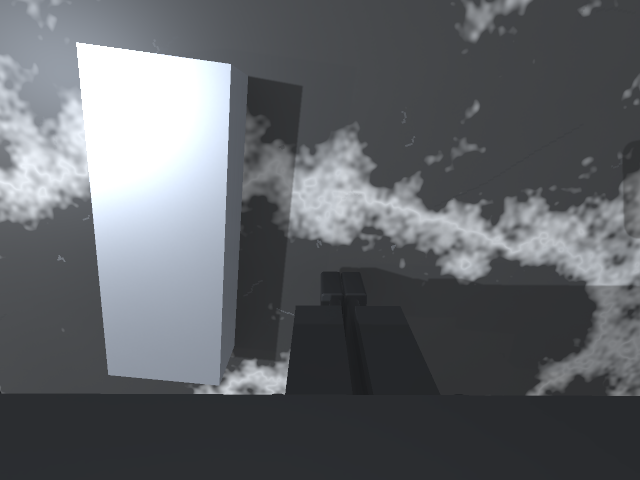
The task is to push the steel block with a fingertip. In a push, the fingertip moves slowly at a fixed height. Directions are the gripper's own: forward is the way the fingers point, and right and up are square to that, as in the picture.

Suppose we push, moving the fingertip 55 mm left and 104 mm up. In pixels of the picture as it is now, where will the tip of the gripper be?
(175, 3)

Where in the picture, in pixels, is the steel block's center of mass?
(175, 232)

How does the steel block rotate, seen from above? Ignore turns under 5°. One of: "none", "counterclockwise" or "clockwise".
counterclockwise

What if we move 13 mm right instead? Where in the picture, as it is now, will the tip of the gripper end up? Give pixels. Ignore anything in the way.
(371, 297)

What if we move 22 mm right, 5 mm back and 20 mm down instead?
(390, 343)

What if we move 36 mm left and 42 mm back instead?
(229, 364)

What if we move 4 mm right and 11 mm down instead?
(348, 319)

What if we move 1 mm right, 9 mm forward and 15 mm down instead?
(339, 315)
